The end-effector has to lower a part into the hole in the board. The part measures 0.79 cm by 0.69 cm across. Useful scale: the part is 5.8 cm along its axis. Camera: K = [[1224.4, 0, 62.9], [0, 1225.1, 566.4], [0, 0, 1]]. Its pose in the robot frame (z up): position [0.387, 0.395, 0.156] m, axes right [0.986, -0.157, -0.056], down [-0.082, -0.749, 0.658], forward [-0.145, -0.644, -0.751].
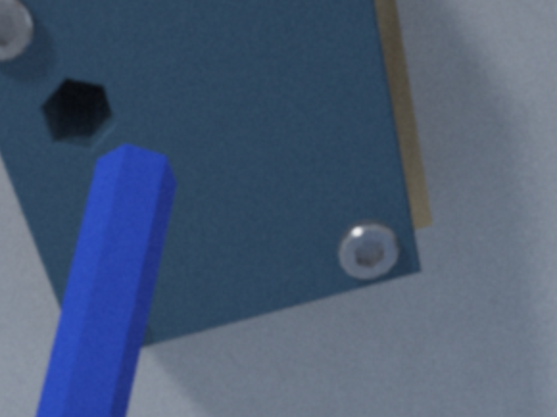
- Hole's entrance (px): (78, 115)
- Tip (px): (137, 171)
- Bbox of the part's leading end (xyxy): [99, 145, 175, 196]
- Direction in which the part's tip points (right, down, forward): [0.21, -0.92, 0.32]
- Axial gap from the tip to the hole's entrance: 21 mm
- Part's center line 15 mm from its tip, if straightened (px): (135, 243)
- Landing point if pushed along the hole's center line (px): (139, 92)
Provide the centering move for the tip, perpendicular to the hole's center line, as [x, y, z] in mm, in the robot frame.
[-6.9, -1.5, 0.0]
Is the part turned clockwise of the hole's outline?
Yes.
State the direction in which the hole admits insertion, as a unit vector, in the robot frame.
[0.00, 0.00, -1.00]
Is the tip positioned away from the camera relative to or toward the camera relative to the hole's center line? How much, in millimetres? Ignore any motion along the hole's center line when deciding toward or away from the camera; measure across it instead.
3 mm toward
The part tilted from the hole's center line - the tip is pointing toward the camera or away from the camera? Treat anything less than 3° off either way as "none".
Toward
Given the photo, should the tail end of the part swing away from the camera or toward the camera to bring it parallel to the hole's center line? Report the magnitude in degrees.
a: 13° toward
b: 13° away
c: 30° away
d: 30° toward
d
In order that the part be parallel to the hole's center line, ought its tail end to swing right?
Yes
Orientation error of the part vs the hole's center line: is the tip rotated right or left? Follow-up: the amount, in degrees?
8° right
